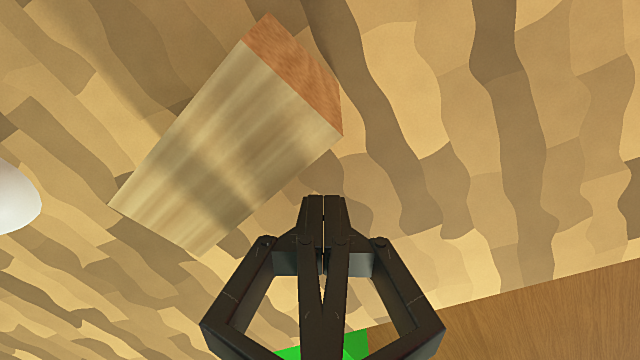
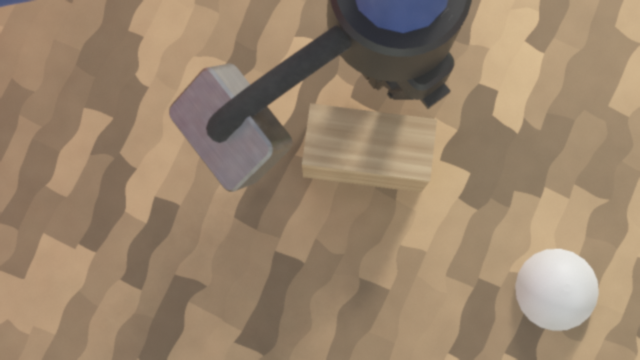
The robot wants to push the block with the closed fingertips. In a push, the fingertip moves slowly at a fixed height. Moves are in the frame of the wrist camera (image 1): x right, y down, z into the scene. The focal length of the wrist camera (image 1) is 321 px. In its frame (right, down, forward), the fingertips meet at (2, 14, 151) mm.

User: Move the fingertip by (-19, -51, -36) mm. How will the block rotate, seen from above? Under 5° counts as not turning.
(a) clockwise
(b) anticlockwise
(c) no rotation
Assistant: b

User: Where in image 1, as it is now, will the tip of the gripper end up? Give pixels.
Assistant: (271, 75)

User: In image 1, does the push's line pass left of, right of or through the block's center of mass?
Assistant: Right of it
